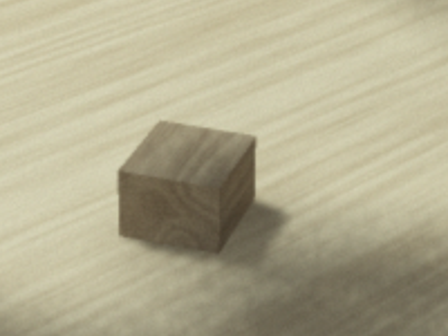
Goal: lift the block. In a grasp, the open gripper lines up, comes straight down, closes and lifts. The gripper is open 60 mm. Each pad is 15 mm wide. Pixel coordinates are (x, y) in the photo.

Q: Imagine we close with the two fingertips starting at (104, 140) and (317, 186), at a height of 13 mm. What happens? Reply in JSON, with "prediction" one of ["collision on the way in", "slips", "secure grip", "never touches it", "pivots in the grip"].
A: {"prediction": "secure grip"}
